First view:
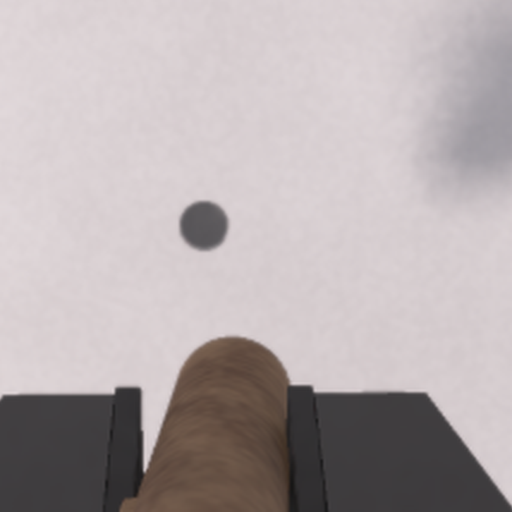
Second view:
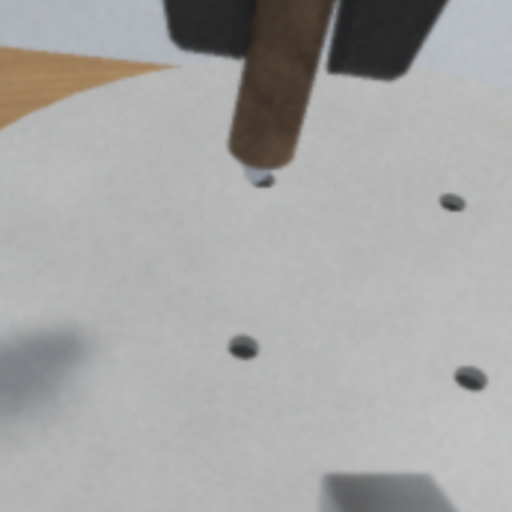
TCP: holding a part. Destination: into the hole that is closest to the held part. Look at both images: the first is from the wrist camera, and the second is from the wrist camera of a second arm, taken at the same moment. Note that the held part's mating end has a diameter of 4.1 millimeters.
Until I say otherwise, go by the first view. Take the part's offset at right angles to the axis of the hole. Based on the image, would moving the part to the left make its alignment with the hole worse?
No

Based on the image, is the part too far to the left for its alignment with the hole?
No

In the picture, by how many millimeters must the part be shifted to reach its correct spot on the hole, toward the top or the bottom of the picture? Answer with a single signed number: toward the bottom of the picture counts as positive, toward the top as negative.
-7.6 mm

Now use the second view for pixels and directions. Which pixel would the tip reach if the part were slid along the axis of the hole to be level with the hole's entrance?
(234, 306)

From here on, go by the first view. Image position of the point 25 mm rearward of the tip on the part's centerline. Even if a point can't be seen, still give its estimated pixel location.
(215, 492)

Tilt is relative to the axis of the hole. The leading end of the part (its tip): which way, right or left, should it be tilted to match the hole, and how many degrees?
Left, 3.8°

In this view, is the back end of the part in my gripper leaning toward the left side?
Yes

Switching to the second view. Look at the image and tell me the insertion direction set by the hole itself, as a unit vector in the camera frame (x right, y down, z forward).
[-0.03, 0.67, 0.74]

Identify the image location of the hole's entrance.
(243, 347)

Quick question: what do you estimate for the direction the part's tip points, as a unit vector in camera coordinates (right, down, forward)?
[-0.09, 0.66, 0.74]

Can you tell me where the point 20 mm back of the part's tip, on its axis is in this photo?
(286, 40)

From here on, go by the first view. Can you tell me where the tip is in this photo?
(236, 377)

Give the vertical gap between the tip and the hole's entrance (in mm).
24.0 mm

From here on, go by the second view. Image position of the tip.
(253, 178)

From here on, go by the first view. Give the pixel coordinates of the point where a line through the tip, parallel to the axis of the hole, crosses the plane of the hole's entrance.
(231, 309)

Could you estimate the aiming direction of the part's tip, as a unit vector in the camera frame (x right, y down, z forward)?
[0.08, 0.05, 1.00]

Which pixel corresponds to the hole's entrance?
(204, 225)
